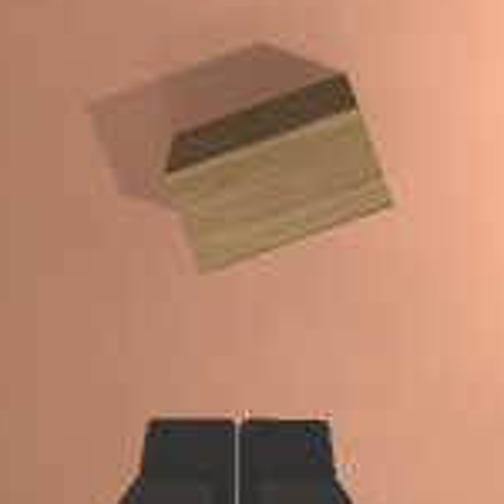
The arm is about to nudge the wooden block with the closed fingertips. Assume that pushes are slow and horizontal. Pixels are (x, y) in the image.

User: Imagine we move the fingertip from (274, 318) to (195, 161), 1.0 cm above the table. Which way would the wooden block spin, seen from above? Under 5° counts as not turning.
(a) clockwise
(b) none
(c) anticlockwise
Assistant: a
